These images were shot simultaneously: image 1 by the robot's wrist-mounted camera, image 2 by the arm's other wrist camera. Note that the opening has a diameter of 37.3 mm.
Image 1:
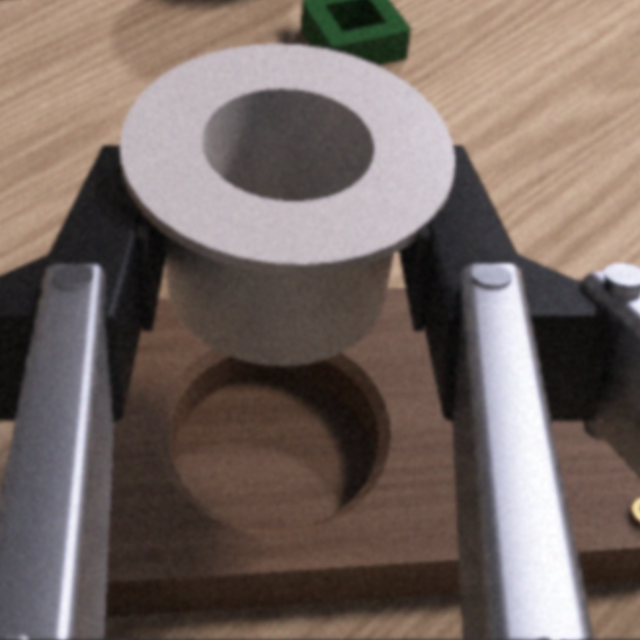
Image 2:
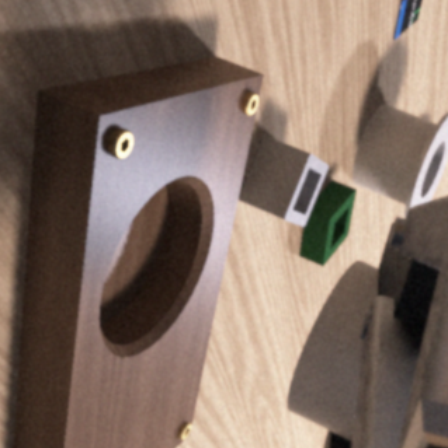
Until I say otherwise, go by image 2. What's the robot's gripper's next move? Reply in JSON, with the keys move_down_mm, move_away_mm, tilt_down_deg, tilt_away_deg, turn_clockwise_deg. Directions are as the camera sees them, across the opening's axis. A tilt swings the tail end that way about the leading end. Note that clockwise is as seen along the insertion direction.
{"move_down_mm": 0.9, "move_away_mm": -1.2, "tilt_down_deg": -1, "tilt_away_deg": -3, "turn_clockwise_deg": 0}
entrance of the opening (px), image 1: (274, 426)
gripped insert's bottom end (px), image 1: (277, 277)
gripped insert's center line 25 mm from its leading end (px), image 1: (287, 155)
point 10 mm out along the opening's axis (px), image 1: (275, 393)
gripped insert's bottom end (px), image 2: (326, 336)
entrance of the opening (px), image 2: (162, 268)
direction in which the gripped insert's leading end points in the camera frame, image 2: [-0.90, -0.42, 0.12]
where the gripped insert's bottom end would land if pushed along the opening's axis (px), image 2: (166, 265)
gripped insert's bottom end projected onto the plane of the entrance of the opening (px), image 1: (273, 418)
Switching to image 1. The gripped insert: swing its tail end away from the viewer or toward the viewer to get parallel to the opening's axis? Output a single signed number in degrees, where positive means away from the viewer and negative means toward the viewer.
-1.8
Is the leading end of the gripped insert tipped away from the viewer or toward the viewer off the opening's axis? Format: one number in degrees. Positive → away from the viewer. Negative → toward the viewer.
-1.8
